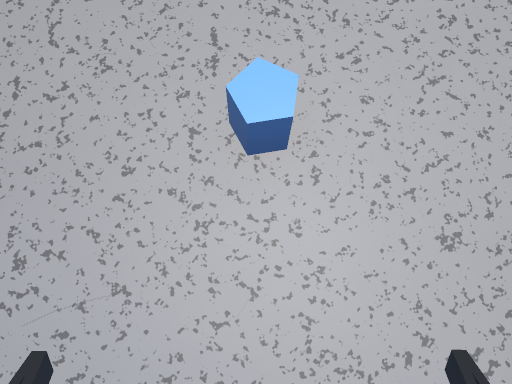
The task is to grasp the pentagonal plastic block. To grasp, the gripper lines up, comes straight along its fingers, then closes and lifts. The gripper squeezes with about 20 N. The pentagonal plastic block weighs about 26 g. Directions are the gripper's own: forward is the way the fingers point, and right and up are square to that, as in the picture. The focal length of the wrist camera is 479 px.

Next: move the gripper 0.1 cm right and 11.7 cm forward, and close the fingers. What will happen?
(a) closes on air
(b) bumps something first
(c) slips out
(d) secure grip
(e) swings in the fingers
a
